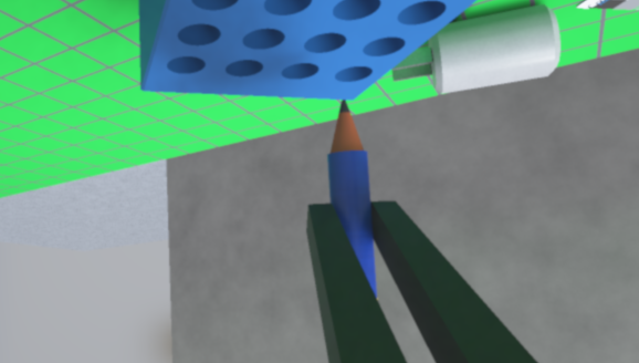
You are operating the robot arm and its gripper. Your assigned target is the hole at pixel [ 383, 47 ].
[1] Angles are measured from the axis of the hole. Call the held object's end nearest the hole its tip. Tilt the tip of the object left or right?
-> Left

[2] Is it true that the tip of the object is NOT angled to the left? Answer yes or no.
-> yes

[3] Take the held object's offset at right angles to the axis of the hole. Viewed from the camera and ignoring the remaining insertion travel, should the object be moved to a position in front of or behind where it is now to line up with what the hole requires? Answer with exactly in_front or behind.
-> behind

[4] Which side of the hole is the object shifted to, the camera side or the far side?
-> The camera side, 4.8 mm.

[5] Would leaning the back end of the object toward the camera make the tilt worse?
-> No

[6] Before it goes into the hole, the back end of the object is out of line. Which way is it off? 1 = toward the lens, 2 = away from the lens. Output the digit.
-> 2

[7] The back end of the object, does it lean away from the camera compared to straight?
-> Yes

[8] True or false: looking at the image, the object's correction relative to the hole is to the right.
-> True

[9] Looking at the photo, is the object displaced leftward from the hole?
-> Yes

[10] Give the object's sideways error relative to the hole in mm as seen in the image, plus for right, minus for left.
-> -11.8 mm
